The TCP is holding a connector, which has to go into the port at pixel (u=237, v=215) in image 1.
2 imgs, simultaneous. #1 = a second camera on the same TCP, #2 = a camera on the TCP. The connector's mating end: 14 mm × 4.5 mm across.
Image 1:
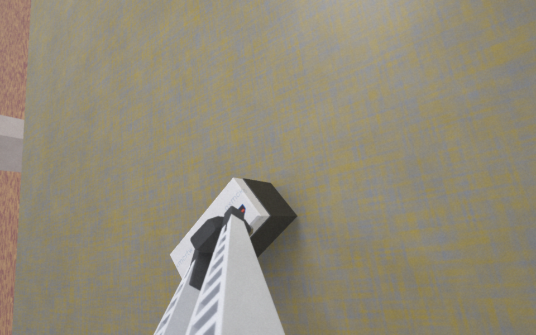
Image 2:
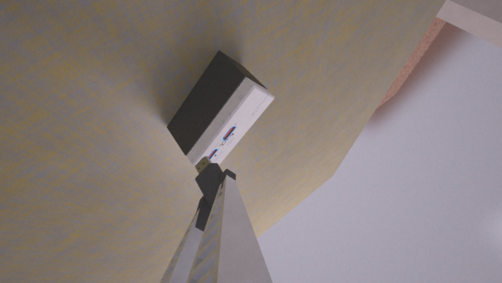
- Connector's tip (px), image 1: (245, 235)
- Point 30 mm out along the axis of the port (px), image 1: (205, 214)
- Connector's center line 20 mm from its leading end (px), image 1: (226, 235)
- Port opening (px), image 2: (211, 155)
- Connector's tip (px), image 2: (200, 161)
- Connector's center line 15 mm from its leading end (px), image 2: (209, 177)
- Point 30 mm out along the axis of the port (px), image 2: (230, 181)
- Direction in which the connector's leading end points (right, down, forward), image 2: [-0.54, -0.75, 0.39]
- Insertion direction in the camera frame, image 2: [-0.59, -0.69, 0.43]
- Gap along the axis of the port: 7.1 mm
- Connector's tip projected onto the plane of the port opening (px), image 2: (196, 155)
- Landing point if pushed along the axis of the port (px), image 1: (252, 235)

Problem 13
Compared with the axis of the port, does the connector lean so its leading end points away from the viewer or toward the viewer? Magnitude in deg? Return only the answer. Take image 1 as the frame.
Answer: 3.6 degrees away

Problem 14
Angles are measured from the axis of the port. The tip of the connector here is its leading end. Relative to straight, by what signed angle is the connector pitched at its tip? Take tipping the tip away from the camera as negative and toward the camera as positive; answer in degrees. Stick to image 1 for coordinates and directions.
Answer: -3.6°

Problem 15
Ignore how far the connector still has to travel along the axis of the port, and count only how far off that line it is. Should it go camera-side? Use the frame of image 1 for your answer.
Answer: No.

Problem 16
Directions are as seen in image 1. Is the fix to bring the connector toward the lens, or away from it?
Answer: Away from the lens, 11.6 mm.

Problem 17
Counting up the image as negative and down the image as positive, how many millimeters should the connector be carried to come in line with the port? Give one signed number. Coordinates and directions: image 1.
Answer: -13.0 mm

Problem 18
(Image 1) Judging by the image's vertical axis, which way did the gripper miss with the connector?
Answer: Down

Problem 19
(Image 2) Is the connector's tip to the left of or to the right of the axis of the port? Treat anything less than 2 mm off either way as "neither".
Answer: Left

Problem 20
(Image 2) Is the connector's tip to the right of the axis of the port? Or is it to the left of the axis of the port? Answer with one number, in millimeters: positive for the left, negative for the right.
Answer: 9.9

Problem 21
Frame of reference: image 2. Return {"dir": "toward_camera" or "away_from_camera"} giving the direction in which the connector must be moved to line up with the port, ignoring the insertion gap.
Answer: {"dir": "away_from_camera"}

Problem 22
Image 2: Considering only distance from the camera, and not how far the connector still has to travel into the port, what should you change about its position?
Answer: Move it farther from the camera
